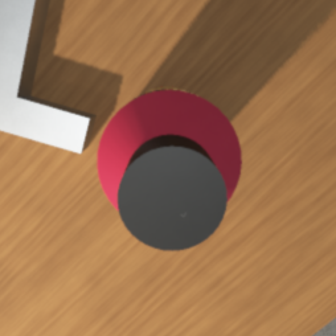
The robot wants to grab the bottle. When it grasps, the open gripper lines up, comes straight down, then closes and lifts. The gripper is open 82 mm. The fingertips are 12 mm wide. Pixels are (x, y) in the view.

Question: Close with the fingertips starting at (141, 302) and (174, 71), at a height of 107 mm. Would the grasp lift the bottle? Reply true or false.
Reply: true
